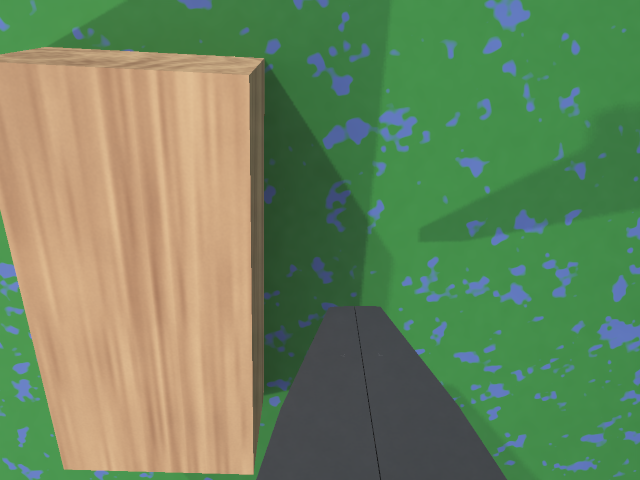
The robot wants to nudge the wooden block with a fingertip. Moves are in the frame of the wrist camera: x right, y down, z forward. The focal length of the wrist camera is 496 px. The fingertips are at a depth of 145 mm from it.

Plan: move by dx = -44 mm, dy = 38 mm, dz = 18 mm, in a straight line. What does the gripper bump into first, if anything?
The wooden block

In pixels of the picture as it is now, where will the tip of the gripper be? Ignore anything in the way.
(217, 420)
